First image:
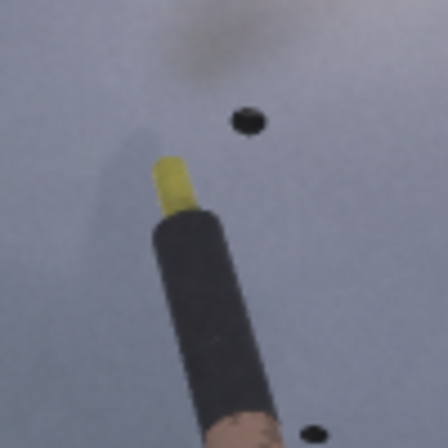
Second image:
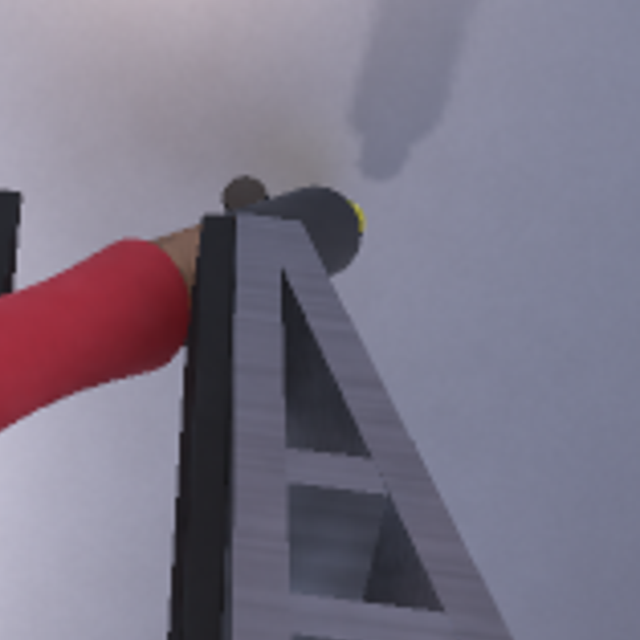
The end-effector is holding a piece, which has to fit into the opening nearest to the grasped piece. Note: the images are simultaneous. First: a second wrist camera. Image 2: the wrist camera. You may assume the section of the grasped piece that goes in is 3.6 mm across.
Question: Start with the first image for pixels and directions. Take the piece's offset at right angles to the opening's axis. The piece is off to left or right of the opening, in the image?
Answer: Left
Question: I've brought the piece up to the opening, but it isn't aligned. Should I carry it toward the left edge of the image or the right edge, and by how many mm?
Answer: The right edge, 7.5 mm
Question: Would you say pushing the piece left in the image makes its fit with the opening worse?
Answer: Yes
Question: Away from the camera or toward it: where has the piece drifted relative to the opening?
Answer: Away from it
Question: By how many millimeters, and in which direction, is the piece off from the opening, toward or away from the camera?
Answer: 0.9 mm away from the camera
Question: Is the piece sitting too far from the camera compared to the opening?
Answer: Yes
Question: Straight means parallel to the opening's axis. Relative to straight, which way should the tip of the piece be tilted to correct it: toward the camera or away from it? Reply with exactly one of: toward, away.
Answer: away
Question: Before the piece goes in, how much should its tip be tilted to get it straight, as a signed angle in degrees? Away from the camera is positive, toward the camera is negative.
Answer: +3°
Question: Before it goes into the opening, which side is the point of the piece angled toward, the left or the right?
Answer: It's angled toward the left.
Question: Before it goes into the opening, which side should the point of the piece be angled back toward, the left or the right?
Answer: It should be angled back toward the right.
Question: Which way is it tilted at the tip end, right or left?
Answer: left
